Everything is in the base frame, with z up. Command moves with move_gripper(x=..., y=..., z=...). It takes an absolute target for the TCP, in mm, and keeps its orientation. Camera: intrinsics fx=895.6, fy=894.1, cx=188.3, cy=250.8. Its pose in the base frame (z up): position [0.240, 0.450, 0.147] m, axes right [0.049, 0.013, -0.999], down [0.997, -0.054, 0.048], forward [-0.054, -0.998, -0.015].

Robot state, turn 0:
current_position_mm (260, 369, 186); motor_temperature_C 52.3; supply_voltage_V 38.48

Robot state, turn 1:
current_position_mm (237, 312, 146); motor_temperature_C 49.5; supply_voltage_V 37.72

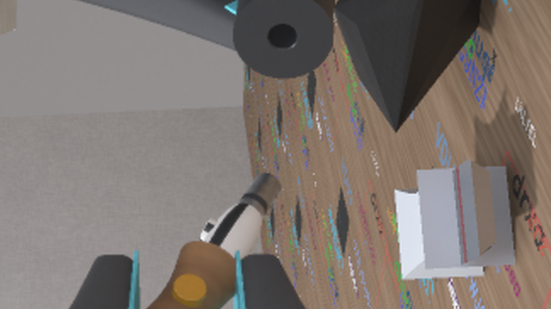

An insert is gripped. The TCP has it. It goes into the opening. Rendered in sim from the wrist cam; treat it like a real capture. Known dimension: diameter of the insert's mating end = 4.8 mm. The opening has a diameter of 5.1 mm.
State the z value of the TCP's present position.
146

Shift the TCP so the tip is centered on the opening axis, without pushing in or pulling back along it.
move_gripper(x=229, y=321, z=146)

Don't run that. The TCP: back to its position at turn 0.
move_gripper(x=260, y=369, z=186)

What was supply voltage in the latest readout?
37.72 V
